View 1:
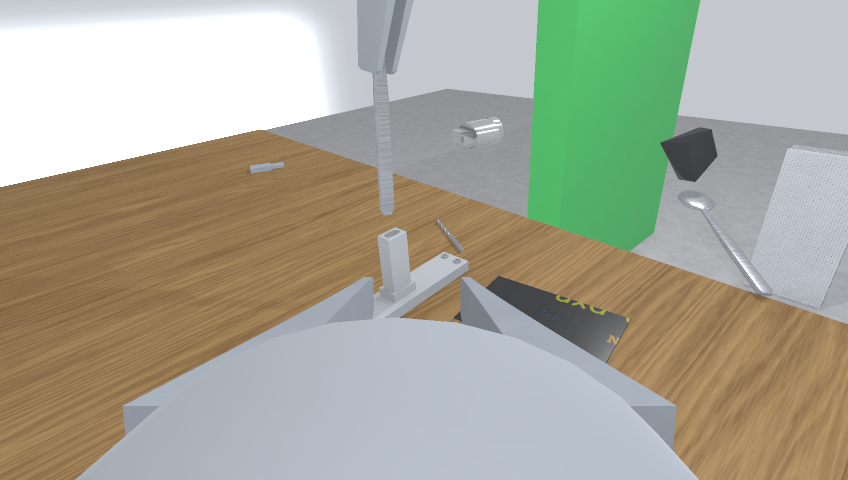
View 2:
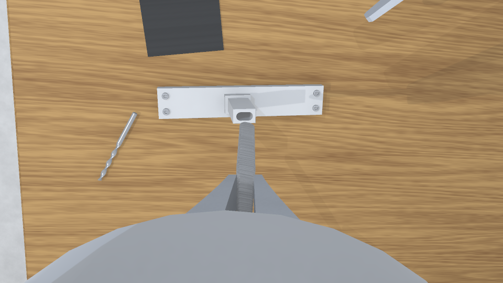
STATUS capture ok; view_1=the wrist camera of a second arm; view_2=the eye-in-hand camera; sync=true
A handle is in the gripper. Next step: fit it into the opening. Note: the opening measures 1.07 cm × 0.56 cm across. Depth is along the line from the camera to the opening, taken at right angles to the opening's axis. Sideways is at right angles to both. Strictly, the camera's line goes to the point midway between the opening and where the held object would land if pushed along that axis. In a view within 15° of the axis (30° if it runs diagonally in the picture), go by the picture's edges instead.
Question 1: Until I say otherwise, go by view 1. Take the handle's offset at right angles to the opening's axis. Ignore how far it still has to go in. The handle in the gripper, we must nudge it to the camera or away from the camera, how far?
To the camera, 1.5 mm.
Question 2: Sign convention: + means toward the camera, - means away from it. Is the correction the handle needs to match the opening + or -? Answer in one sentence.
The correction is +.
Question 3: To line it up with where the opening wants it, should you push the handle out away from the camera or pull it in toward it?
Pull in
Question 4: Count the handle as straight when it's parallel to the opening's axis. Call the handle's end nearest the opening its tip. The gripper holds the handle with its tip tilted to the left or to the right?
The tip is tilted to the left.
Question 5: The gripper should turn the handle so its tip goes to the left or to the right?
So the tip goes to the right.
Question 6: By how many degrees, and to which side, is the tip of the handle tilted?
3° to the left
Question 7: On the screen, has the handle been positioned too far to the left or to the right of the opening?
It has been positioned too far to the left.
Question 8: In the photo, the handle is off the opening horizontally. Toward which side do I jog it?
The right side
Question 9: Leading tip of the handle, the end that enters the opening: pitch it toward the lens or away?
Away
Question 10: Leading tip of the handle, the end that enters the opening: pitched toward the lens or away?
Toward the lens
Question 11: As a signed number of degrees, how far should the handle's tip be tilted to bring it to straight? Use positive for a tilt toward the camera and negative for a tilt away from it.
-10°
